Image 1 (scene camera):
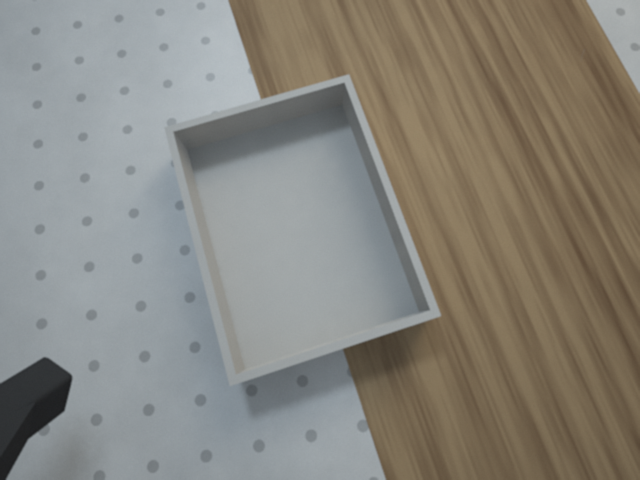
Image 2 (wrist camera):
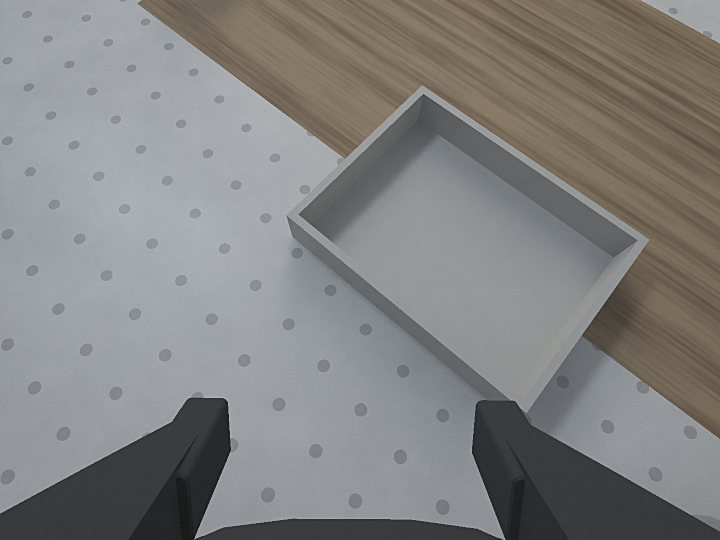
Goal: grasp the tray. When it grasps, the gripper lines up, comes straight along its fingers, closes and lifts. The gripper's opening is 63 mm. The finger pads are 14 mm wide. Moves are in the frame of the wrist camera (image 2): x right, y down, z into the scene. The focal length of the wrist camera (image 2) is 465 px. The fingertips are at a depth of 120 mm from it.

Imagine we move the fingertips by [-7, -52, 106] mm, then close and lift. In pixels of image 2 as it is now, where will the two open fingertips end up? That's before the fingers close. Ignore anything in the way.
[276, 244] and [405, 246]

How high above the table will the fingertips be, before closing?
14 mm

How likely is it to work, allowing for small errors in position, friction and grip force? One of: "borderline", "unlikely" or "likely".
likely

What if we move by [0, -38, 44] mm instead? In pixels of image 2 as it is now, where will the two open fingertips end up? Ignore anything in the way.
[264, 277] and [442, 279]

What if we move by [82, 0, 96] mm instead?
[464, 356] and [599, 358]

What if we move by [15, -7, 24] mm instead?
[300, 375] and [502, 377]

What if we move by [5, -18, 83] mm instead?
[293, 320] and [437, 322]

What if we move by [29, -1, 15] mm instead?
[345, 404] and [561, 406]

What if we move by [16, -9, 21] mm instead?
[303, 371] and [509, 373]

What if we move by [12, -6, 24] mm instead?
[289, 381] and [491, 382]
